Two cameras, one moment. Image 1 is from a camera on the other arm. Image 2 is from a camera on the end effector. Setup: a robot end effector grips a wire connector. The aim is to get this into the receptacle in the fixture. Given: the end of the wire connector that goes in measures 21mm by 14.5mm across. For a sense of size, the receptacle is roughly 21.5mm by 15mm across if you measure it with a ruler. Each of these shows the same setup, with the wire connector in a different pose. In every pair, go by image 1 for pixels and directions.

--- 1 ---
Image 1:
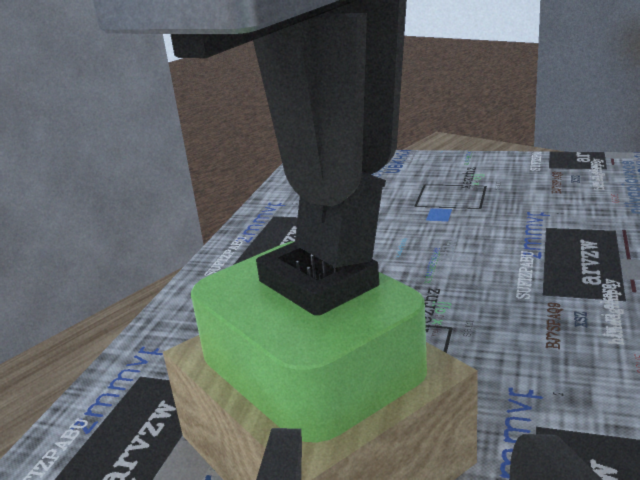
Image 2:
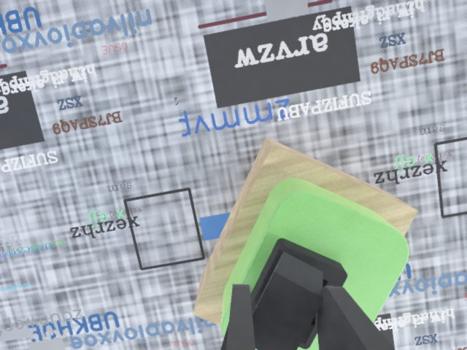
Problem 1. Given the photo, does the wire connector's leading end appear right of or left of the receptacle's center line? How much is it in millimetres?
6 mm right

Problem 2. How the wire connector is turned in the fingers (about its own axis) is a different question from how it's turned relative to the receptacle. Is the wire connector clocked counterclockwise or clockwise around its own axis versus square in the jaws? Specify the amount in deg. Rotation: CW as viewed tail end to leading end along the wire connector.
24° clockwise

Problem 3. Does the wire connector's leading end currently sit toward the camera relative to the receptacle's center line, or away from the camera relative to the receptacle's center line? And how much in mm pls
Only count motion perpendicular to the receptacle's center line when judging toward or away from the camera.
1 mm toward

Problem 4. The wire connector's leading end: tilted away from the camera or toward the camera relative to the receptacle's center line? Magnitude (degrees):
7° toward

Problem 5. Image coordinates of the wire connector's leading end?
[332, 253]

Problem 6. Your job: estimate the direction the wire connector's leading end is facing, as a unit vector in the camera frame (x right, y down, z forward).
[-0.11, 0.94, 0.32]

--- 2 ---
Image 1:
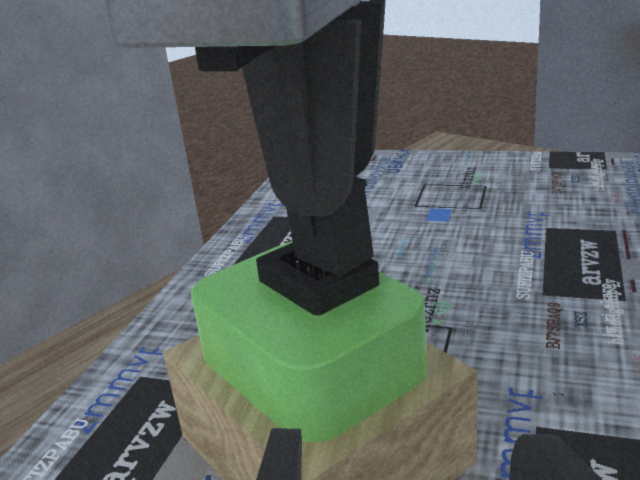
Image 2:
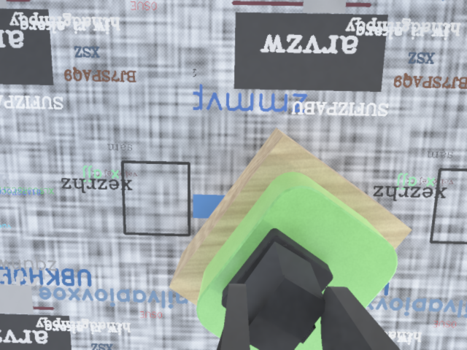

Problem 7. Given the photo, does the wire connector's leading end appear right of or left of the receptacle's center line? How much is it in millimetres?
6 mm right

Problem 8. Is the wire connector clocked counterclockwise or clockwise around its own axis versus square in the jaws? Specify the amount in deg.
32° clockwise

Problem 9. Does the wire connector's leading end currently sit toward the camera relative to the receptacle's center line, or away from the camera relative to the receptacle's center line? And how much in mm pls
1 mm toward

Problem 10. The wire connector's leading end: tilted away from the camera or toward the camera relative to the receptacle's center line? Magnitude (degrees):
0°

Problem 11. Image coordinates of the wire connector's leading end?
[334, 257]

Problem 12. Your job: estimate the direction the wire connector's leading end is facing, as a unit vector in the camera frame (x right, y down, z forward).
[0.15, 0.88, 0.45]

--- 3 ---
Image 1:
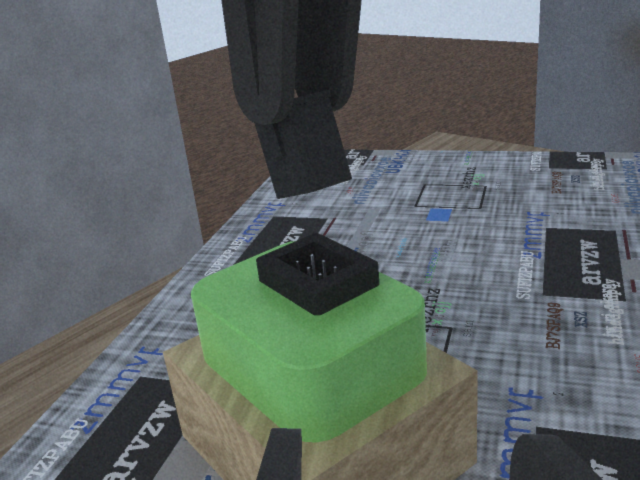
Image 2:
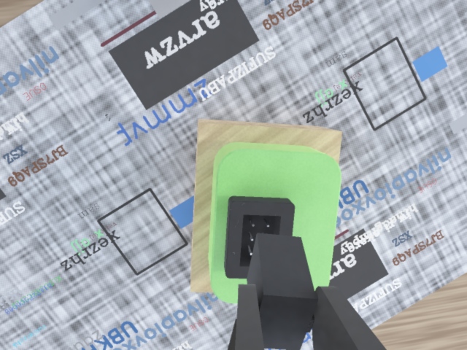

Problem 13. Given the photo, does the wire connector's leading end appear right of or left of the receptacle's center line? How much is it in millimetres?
2 mm right

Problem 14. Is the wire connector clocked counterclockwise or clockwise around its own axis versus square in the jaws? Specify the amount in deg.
7° clockwise

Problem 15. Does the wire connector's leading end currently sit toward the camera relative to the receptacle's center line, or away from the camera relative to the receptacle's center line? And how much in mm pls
3 mm toward

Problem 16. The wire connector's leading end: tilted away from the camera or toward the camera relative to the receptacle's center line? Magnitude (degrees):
19° toward

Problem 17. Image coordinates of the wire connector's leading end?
[313, 189]

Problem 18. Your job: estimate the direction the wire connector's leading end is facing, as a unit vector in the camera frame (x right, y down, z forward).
[0.28, 0.95, 0.12]

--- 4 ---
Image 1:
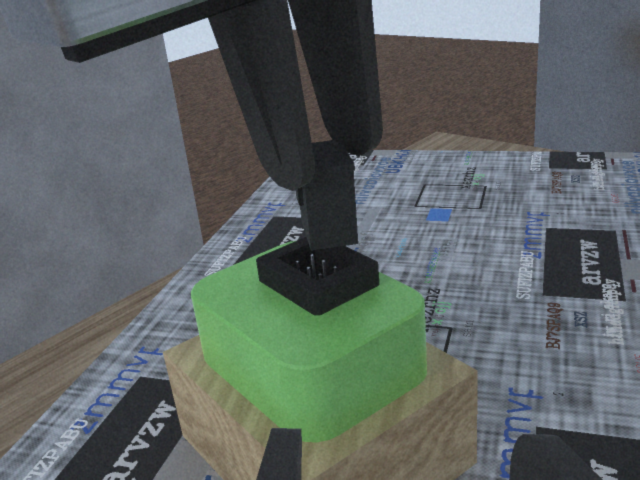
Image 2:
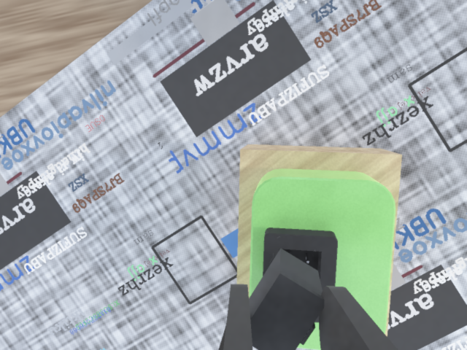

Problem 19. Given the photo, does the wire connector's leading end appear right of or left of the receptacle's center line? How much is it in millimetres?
5 mm right

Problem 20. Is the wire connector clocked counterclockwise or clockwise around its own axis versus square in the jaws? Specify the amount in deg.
29° clockwise

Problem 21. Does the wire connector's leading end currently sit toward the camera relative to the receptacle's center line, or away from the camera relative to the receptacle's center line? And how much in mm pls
3 mm away

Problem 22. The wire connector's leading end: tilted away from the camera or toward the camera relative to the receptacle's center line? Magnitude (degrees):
1° away

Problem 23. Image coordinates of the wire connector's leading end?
[328, 232]

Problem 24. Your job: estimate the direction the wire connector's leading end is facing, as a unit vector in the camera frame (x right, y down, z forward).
[0.08, 0.89, 0.46]
